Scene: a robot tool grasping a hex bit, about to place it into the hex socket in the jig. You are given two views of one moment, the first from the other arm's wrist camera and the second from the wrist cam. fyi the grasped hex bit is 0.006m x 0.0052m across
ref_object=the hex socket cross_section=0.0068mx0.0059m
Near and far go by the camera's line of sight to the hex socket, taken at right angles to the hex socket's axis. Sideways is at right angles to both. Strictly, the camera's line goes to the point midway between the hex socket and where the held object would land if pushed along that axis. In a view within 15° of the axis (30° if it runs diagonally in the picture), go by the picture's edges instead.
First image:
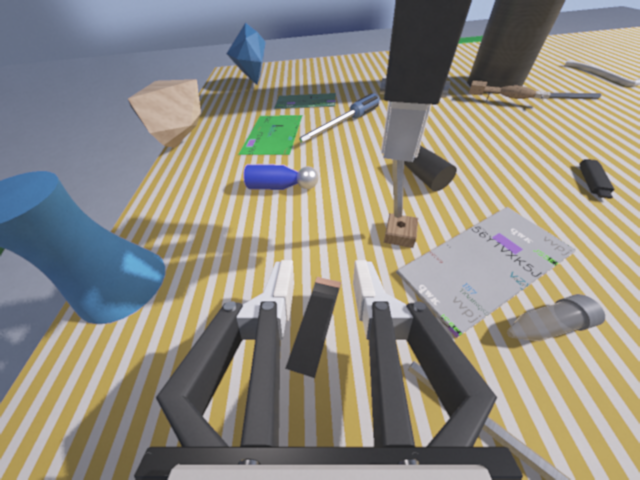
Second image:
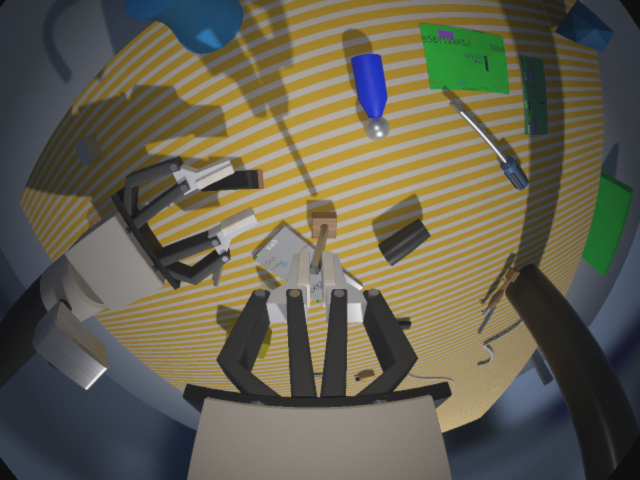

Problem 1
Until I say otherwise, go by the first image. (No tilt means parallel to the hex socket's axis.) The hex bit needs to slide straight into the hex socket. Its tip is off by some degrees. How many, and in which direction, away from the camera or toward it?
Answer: 8.2 degrees, away from the camera.

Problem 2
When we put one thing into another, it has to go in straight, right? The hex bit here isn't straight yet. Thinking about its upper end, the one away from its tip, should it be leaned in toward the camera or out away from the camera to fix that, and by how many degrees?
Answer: Out away from the camera, 8.2 degrees.

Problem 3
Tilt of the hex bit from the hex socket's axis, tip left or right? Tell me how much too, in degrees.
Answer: Right, 8.5 deg

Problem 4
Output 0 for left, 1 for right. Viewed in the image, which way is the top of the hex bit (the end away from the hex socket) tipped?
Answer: 0

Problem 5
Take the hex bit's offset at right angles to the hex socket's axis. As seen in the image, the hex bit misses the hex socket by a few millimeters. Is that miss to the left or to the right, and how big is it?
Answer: To the left, 3.2 mm

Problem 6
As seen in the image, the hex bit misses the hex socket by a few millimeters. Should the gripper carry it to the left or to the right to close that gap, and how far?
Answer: To the right, 3.2 mm

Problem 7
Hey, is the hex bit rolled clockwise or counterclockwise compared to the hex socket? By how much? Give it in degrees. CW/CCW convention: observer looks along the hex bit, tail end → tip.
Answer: Hard to tell from this view: probably between 10.0 deg clockwise and 22.0 deg counterclockwise. I'd look again from closer, or from another side.
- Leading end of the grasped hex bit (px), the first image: (398, 215)
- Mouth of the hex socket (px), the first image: (401, 224)
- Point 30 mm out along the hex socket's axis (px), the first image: (410, 189)
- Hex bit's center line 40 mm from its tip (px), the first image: (398, 166)
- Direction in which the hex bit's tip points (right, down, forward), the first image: [0.25, 0.55, 0.79]
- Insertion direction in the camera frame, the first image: [0.06, 0.63, 0.77]
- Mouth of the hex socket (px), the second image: (324, 227)
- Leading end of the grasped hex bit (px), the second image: (324, 228)
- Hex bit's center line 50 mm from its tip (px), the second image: (317, 258)
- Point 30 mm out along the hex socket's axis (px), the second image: (326, 248)
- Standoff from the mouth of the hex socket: 8.1 mm
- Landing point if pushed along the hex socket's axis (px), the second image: (324, 223)
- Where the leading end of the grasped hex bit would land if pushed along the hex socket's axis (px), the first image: (396, 223)
